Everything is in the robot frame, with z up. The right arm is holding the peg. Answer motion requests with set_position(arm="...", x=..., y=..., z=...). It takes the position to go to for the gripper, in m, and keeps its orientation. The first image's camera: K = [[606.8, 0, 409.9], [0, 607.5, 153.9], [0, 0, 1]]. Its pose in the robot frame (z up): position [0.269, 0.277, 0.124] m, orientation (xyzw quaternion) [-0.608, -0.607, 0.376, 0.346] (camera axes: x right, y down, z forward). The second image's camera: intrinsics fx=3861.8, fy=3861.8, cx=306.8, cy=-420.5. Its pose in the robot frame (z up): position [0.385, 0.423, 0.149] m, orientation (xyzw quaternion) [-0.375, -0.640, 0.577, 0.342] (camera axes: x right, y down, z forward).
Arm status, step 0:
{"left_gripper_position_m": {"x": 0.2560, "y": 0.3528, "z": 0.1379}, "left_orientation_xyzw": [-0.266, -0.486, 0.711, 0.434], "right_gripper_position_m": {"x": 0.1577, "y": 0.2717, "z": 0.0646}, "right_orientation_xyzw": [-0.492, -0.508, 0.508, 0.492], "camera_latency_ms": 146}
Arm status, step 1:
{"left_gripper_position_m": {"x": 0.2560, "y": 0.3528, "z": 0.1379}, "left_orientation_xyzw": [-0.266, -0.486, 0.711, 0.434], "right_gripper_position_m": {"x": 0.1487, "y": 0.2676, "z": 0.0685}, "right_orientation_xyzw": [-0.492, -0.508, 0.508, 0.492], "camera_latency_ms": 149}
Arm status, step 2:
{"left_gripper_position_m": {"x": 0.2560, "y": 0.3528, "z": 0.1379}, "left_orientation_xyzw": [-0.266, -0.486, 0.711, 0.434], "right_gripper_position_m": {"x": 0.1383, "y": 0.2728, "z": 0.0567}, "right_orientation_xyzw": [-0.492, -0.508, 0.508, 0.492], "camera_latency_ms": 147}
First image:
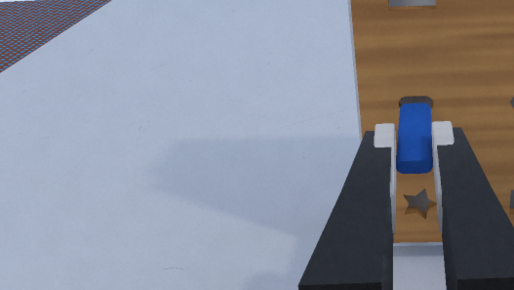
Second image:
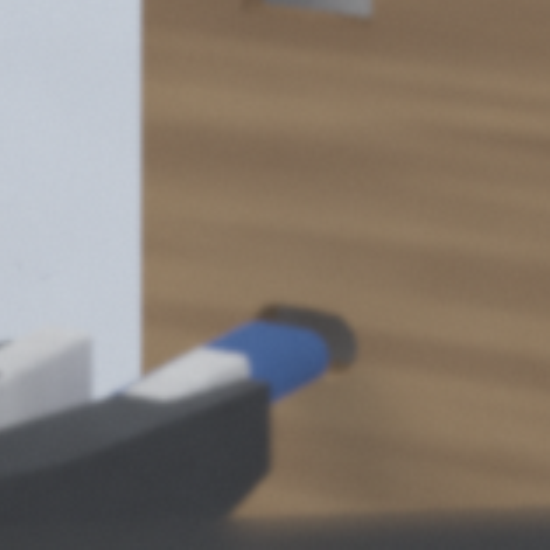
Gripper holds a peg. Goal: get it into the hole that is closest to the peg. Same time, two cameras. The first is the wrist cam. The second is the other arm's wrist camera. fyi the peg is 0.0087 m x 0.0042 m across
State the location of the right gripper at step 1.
{"x": 0.1487, "y": 0.2676, "z": 0.0685}
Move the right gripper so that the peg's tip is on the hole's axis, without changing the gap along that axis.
set_position(arm="right", x=0.1383, y=0.2729, z=0.0566)
